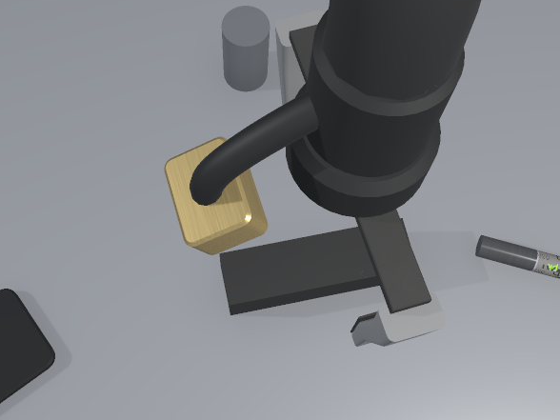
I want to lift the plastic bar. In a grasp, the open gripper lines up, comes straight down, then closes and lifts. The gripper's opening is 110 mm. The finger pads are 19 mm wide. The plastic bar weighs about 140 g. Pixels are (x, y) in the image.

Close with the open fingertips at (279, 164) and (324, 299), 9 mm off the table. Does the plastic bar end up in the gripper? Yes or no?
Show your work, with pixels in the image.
Way in: clear.
The fingers overlap it by 21 mm from their tips.
Width at the pads: 37 mm
Once gripped, the pads press on it head-on.
Weight: about 140 g
Center of mass: (316, 266), 1 mm horizontally from the middle of where it's gripped
The pads can hold that.
Answer: Yes
